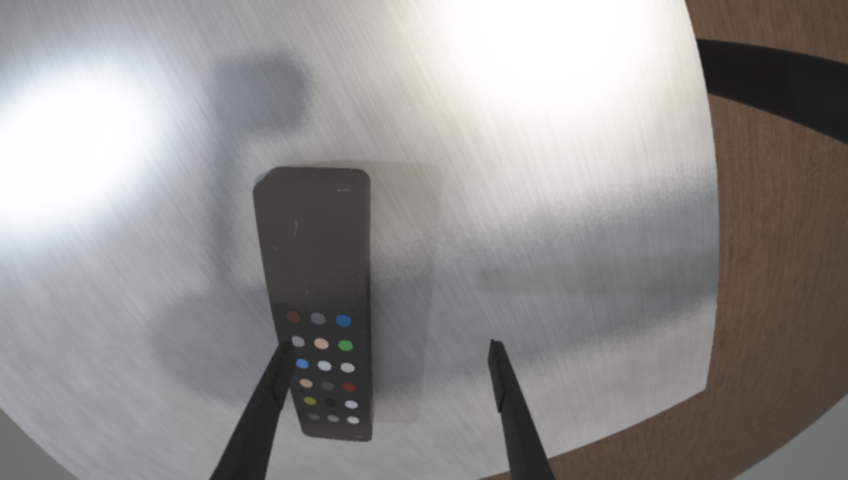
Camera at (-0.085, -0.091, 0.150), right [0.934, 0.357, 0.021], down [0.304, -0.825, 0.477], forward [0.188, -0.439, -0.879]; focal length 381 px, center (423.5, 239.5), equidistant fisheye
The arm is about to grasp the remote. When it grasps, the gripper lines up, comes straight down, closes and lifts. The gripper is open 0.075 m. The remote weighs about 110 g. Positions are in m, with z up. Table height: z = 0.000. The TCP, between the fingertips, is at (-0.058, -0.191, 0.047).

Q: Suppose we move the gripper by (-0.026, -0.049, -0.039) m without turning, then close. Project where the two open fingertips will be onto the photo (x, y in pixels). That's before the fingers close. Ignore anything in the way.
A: (254, 344) and (389, 349)

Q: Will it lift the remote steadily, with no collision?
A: Yes

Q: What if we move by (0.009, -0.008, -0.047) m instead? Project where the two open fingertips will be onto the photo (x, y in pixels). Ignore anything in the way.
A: (332, 299) and (482, 298)

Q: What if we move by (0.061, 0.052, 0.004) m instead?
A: (500, 298) and (680, 288)

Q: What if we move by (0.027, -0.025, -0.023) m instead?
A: (353, 364) and (508, 362)
